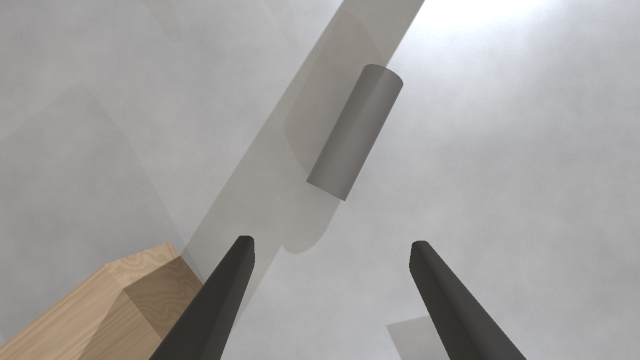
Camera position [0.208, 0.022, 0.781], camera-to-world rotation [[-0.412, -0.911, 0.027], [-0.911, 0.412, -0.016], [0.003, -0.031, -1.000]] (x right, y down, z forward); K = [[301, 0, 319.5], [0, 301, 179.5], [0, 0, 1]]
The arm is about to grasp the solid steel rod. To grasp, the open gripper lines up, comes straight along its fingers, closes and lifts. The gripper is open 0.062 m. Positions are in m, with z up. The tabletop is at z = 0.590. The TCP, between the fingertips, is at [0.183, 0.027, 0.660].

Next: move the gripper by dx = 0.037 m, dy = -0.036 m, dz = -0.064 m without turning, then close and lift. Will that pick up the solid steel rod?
Yes

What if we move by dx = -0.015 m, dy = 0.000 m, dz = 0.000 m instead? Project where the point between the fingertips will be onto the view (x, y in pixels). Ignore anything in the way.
[348, 288]

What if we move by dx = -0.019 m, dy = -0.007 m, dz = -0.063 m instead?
[351, 254]

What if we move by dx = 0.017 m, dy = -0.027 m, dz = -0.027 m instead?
[365, 186]

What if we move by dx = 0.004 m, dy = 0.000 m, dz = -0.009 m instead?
[327, 239]
